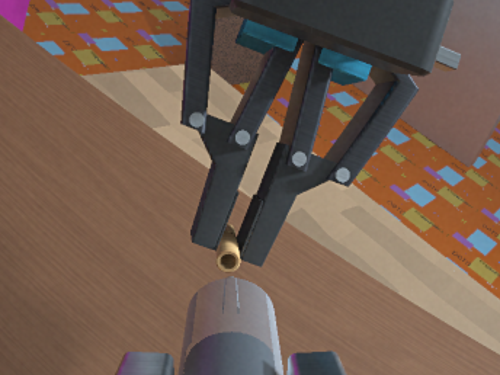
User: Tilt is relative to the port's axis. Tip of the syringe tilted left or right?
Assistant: Right
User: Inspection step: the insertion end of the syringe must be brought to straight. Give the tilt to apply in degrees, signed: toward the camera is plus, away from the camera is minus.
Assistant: -2.7°
